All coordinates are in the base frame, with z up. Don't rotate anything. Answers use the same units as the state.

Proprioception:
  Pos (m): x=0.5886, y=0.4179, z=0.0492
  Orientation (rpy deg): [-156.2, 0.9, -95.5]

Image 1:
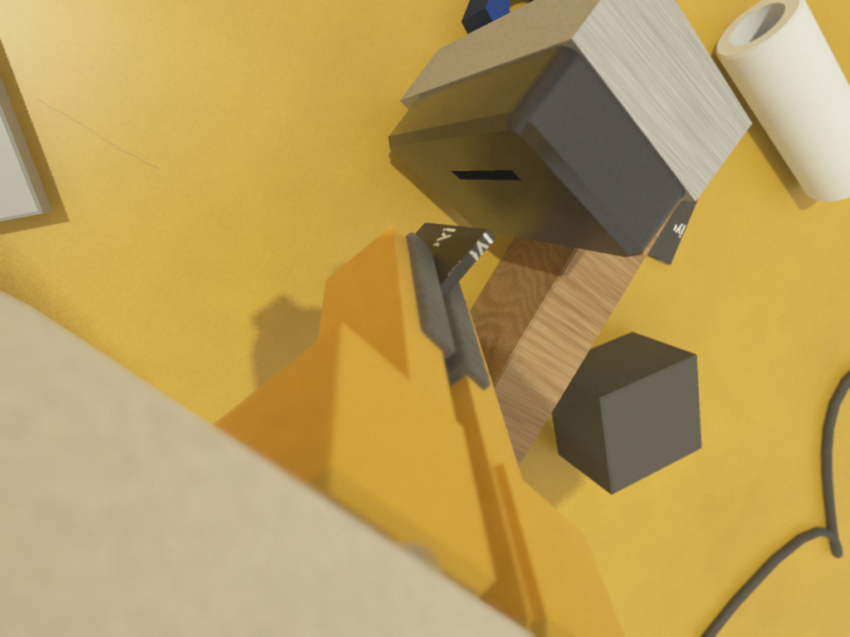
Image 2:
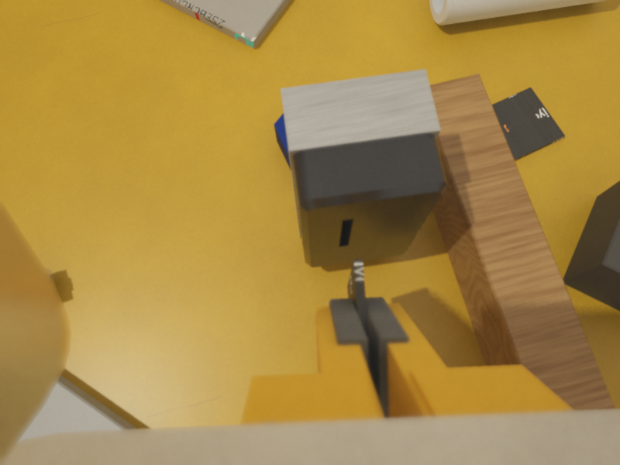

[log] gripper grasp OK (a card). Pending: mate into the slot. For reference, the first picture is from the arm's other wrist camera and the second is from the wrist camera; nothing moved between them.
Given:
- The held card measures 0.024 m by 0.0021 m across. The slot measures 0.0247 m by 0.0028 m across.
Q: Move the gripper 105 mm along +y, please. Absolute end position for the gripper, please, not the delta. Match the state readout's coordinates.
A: x=0.5886, y=0.5229, z=0.0492
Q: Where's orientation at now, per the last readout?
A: [-156.2, 0.9, -95.5]
